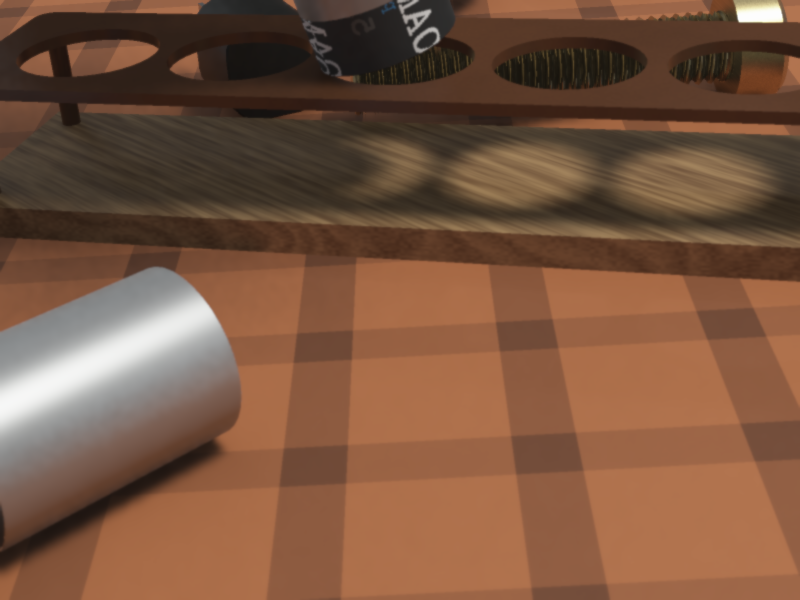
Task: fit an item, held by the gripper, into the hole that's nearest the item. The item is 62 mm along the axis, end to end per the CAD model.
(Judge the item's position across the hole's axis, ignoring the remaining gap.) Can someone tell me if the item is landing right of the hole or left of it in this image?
It's landing left of it.
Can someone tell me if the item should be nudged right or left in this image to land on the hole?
It should be nudged right.
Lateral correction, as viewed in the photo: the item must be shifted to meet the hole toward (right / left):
Right
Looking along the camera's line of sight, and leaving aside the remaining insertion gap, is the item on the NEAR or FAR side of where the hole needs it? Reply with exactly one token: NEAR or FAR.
NEAR
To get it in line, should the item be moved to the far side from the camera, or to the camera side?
To the far side from the camera, 1.6 mm.
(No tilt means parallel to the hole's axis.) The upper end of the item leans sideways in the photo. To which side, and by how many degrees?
Left, 16°
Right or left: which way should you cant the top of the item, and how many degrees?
Right, 16 degrees
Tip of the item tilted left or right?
Right
